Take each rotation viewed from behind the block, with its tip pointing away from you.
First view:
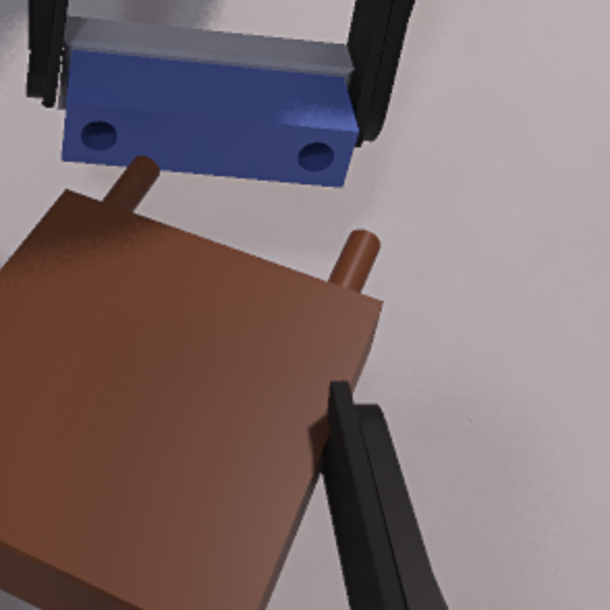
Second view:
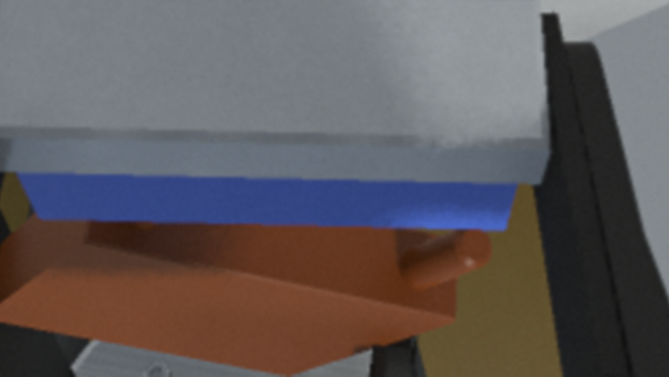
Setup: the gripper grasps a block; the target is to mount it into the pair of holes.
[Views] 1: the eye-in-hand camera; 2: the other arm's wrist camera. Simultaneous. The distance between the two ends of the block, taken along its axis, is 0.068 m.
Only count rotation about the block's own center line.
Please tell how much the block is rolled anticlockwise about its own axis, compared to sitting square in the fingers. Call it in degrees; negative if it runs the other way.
-4
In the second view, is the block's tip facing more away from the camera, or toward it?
Toward
